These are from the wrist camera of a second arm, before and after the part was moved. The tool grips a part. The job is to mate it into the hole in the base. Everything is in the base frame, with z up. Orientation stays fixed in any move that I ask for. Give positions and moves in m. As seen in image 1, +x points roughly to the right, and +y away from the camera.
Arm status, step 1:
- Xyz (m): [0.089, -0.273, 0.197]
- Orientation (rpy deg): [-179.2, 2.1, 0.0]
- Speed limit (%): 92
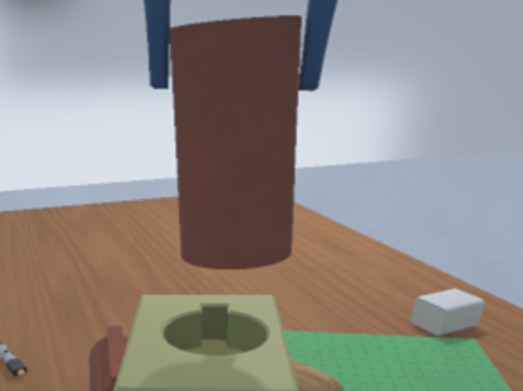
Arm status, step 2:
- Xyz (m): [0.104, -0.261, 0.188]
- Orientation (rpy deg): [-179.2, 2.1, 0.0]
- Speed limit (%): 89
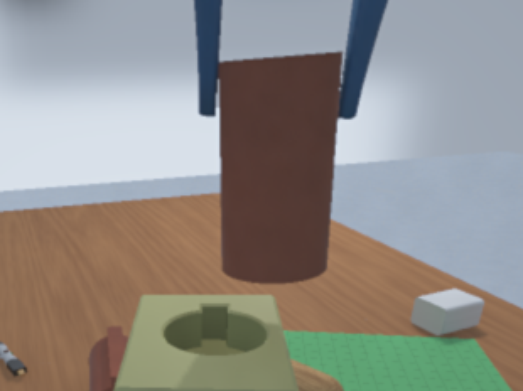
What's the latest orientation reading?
[-179.2, 2.1, 0.0]
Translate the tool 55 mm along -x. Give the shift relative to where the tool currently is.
[-0.055, 0.000, 0.000]
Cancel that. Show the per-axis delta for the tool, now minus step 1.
[0.015, 0.012, -0.009]
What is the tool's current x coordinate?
0.104 m
